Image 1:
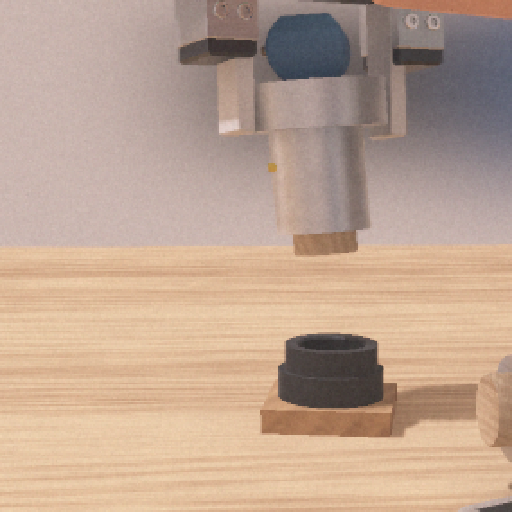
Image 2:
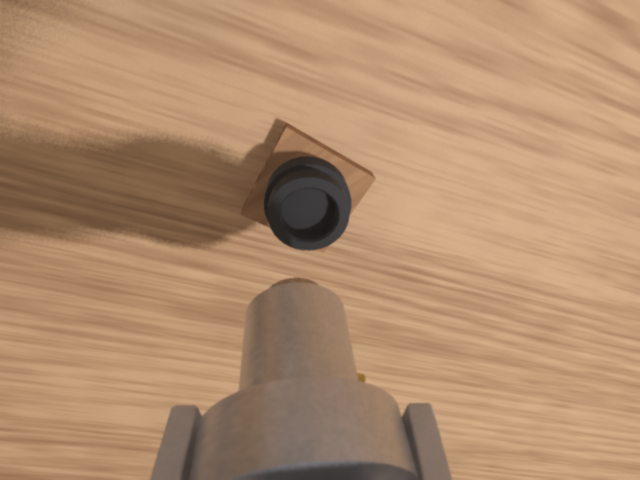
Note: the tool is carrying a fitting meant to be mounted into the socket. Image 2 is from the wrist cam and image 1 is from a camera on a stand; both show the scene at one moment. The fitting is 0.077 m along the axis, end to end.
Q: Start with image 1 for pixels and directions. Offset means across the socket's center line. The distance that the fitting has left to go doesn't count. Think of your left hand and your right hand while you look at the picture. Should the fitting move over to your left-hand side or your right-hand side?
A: It should move over to the right-hand side.

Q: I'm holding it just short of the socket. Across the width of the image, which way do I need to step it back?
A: To the right.

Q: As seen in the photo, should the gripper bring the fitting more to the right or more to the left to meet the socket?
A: It should bring it more to the right.

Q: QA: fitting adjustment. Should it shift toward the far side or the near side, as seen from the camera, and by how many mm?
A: Near side, 18.3 mm

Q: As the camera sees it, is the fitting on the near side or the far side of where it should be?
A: the far side

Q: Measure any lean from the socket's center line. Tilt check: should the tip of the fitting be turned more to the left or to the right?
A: left

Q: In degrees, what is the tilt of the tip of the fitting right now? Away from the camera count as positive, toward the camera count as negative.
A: -7°

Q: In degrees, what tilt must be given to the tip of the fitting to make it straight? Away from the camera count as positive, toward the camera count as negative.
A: +7°

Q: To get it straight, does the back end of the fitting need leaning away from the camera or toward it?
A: Toward the camera
